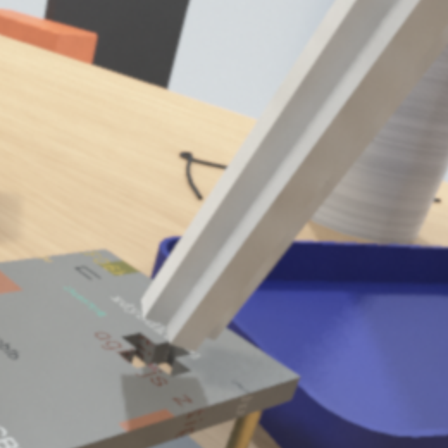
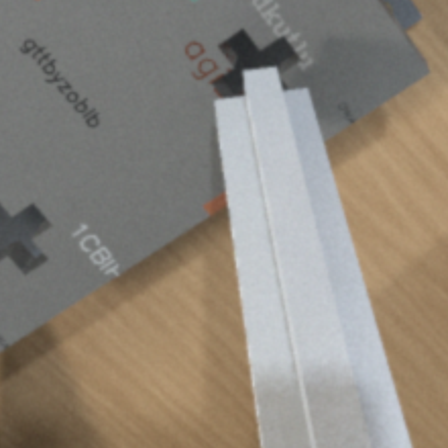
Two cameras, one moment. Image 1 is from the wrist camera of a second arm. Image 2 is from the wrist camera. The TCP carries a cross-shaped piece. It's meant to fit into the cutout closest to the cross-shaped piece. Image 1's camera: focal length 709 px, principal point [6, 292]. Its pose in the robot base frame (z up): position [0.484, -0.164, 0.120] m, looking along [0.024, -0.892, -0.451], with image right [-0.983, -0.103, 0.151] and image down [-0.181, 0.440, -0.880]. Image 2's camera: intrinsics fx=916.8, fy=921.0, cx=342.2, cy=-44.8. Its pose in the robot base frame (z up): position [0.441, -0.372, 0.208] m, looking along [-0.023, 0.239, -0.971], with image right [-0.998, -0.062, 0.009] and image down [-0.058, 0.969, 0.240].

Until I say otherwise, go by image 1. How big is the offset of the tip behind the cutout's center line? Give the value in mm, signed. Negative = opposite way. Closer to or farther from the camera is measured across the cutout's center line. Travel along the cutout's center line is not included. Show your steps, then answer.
Image 1: tip at [177, 320], cutout at [155, 353]
Image 2: tip at [262, 107], cutout at [256, 71]
Let g be the gap along the axis, d the offset away from image 1's camera, and s the offset to the right in image 1
s ≈ 2.6 mm
In image 1 it looks 8.4 mm out along the axis: 0.88 g + 0.48 d = 8.4
In image 2 it looks 6.1 mm out along the axis: 0.37 g - 0.93 d + 0.06 s = 6.1
Solving: g = 10.7 mm, d = -2.1 mm
Final answer: -2.1
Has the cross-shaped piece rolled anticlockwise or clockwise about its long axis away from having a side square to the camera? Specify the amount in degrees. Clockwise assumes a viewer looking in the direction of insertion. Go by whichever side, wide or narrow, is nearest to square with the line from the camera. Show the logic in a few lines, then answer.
Across its tip, its midline runs from [142, 308] to [212, 330]
Square to the camera, that would run from [145, 297] to [211, 342]
So it's rolled about 29° anticlockwise
Final answer: 29° anticlockwise
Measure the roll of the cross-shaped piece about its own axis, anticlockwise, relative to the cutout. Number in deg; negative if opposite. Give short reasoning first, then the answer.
Across its tip, its midline runs from [142, 308] to [212, 330]
Matched to the cutout, that would run from [149, 325] to [204, 315]
So it's rolled about 33° clockwise
Final answer: -33
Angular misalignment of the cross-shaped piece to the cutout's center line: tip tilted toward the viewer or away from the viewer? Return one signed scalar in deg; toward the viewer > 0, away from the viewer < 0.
-10
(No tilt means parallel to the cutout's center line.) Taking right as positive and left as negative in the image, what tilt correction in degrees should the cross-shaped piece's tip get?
15°
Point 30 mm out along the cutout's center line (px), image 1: [190, 233]
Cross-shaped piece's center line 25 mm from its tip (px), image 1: [239, 234]
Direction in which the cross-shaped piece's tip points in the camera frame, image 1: [-0.33, 0.70, 0.64]
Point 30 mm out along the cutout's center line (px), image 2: [241, 138]
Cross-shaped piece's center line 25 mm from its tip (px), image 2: [282, 201]
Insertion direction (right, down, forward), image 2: [-0.01, -0.24, 0.97]
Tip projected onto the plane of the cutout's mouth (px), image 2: [266, 85]
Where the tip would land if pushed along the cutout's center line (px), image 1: [165, 361]
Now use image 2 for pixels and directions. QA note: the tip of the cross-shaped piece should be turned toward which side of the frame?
Right
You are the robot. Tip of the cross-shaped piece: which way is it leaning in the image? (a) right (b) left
b
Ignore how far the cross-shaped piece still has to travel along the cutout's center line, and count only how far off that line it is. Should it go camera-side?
Yes.
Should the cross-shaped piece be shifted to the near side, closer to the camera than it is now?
Yes
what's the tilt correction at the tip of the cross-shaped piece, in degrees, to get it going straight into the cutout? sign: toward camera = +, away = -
-12°
